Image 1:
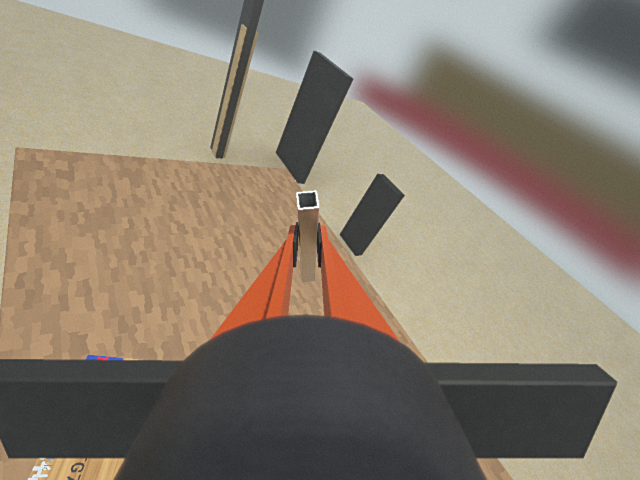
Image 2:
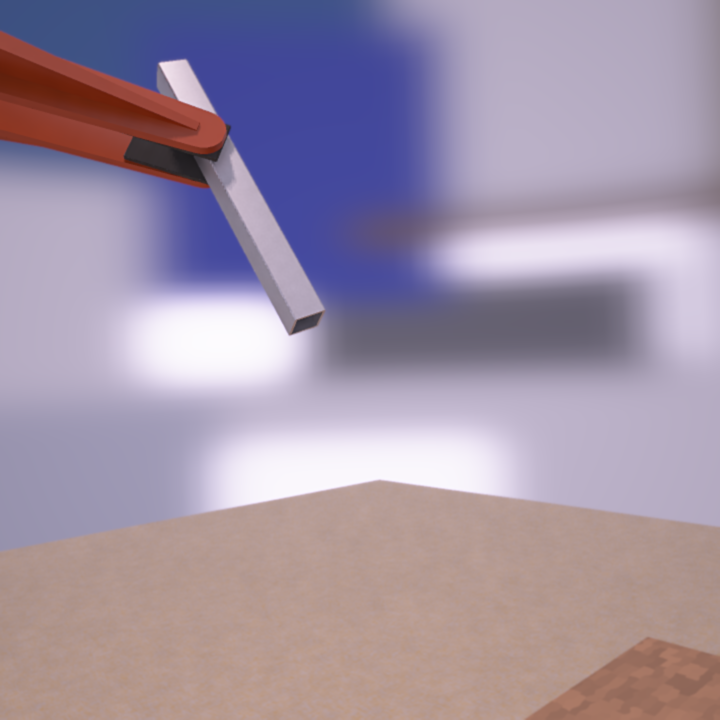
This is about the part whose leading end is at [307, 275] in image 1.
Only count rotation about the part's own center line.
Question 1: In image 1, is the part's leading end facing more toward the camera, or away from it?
away

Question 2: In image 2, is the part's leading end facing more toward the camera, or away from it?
toward

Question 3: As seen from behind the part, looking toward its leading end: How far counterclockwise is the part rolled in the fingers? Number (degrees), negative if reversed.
7

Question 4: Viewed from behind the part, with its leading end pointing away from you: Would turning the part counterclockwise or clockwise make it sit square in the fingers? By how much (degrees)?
clockwise, 7°
